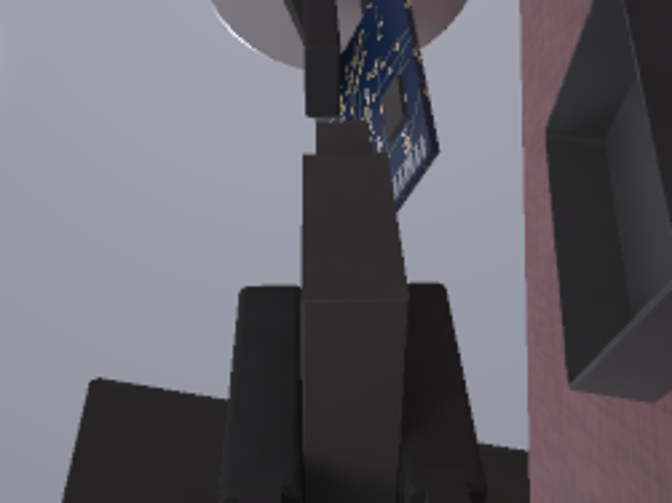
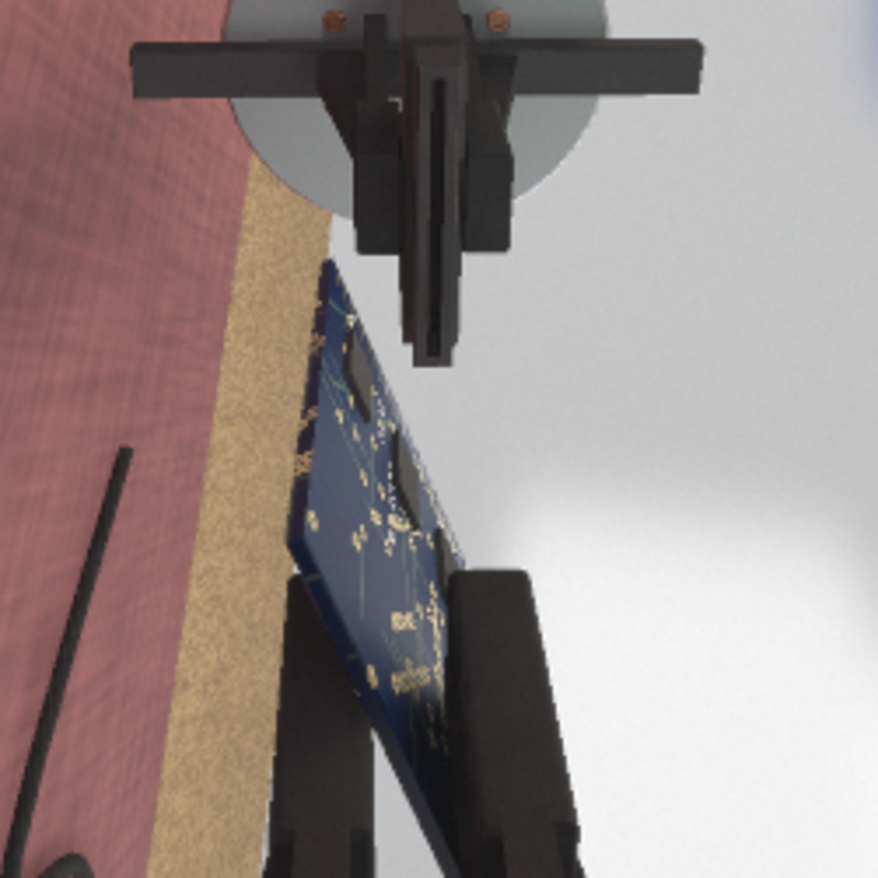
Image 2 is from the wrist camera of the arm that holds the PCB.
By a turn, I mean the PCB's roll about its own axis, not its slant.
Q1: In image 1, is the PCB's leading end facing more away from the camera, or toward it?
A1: Toward
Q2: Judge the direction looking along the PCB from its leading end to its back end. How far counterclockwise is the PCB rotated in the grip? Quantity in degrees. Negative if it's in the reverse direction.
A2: -21.4
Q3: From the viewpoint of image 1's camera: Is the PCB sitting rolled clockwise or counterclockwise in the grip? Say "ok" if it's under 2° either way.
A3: Clockwise
